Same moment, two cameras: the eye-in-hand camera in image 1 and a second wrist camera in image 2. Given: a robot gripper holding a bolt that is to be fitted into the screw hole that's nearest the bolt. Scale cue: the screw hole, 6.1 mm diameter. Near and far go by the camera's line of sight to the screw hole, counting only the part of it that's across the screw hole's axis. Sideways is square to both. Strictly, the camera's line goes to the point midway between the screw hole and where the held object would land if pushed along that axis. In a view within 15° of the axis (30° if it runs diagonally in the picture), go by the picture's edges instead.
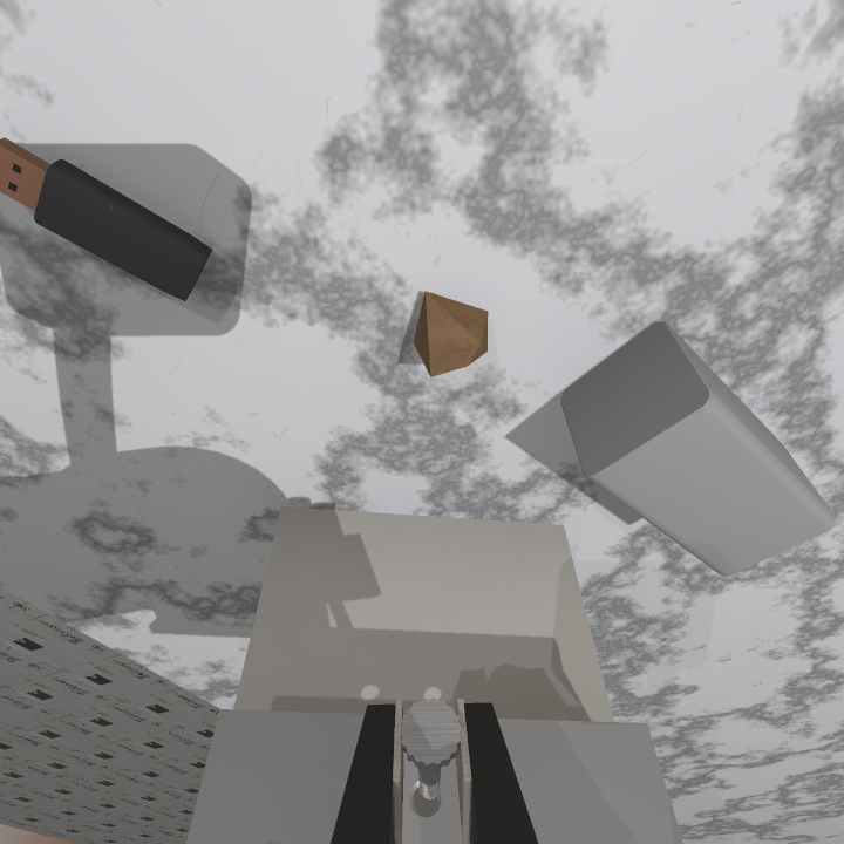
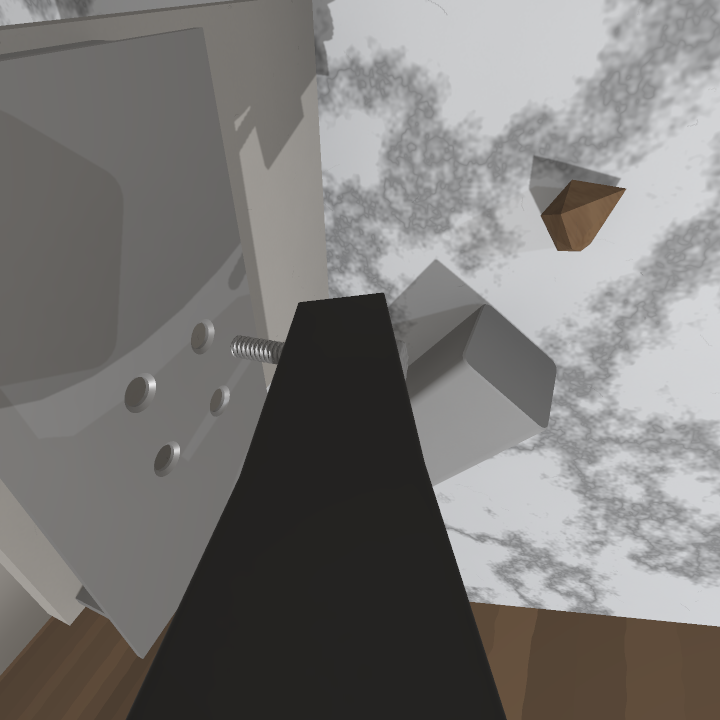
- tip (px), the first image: [429, 787]
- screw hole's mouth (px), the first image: [425, 798]
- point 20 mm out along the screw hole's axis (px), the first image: [435, 771]
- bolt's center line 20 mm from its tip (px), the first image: [430, 759]
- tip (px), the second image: [237, 346]
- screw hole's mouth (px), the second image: [203, 336]
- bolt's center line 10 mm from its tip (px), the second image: [276, 352]
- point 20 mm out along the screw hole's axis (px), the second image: [281, 357]
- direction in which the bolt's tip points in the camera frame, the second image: [-0.91, -0.15, 0.39]
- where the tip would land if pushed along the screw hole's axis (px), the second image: [202, 337]
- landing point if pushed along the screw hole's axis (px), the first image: [424, 799]
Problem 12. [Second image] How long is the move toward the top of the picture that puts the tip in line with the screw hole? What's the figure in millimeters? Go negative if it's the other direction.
+0.1
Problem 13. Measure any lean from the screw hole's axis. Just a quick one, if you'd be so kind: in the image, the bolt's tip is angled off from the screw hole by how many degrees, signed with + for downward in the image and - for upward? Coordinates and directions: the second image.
+5°
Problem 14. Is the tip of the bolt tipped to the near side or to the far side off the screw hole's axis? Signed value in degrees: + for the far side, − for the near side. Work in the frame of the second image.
+5
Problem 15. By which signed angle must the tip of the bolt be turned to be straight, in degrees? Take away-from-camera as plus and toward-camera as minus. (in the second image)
-5°
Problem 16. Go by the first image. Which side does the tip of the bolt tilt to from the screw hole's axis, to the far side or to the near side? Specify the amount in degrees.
3° to the far side
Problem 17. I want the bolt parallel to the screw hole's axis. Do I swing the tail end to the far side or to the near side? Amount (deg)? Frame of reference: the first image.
3° to the far side
